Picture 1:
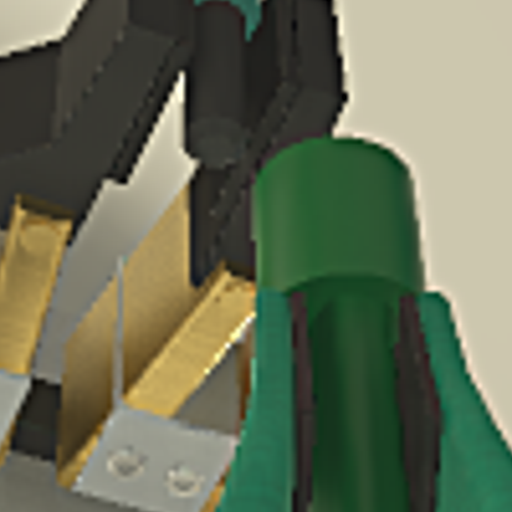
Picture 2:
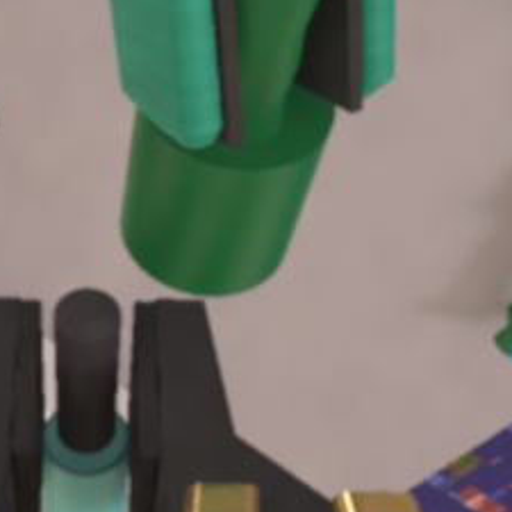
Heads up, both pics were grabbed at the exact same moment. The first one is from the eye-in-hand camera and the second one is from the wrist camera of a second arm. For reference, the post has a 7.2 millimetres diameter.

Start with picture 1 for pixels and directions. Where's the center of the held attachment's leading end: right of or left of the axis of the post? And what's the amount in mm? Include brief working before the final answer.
Leading end at (333, 191), post at (214, 149)
Gap along the axis ≈ 6.7 mm
Pushed straight on, it lands at (330, 151)
Its miss has a component of 115.9 px right
Scale that way ≈ 9.17 px/mm
Offset = 115.9 / 9.17 = 12.6 mm
Answer: Right, 12.6 mm
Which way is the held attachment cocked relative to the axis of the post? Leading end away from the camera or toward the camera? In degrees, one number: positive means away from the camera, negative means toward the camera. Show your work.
Leading end at (333, 191)
30 mm back along its center line: (352, 421)
If it were straight, that would be at (348, 400)
The difference has a component of 21.7 px away from the camera
At about 7.18 px/mm, that's 21.7 / 7.18 = 3.0 mm
Its rear end leans asin(3.0 / 30) = 6° that way, so its leading end points toward the camera
Answer: -6
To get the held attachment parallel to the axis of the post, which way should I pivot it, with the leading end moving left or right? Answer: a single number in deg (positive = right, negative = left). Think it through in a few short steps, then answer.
Leading end at (333, 191)
30 mm back along its center line: (352, 421)
If it were straight, that would be at (348, 400)
The difference has a component of 4.4 px right
At about 10.64 px/mm, that's 4.4 / 10.64 = 0.4 mm
Its rear end leans asin(0.4 / 30) = 1° that way, so its leading end points left
Answer: 1
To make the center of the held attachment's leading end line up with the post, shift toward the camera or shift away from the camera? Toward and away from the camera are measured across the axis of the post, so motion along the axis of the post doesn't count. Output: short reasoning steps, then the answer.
Picture 1: leading end at (333, 191), post at (214, 149)
Picture 2: leading end at (203, 228), post at (87, 306)
Let g be the gap along the axis, d the offset away from picture 1's camera, and s the offset to the right in picture 1
s ≈ 12.6 mm
In picture 1 it looks 4.3 mm out along the axis: 0.63 g + 0.77 d - 0.04 s = 4.3
In picture 2 it looks 8.0 mm out along the axis: 0.62 g - 0.7 d + 0.34 s = 8.0
Solving: g = 6.8 mm, d = 0.7 mm
Answer: Toward
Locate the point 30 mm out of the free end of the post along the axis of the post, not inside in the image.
(213, 347)
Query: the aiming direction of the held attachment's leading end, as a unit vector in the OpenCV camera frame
[-0.02, -0.73, 0.68]
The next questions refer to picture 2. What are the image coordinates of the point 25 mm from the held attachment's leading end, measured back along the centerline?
(250, 41)
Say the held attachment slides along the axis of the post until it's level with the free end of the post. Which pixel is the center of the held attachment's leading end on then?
(197, 271)
